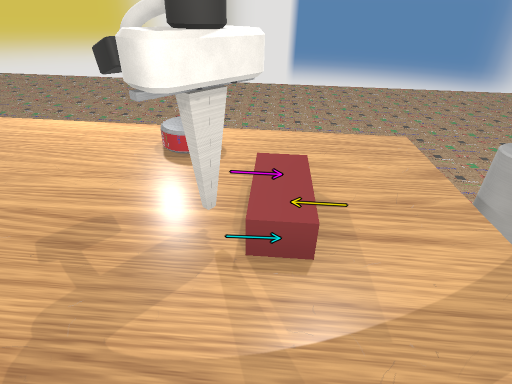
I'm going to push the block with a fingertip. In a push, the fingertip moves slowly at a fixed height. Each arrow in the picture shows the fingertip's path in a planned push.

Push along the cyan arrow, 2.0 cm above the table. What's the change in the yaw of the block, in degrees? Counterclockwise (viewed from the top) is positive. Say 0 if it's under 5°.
21
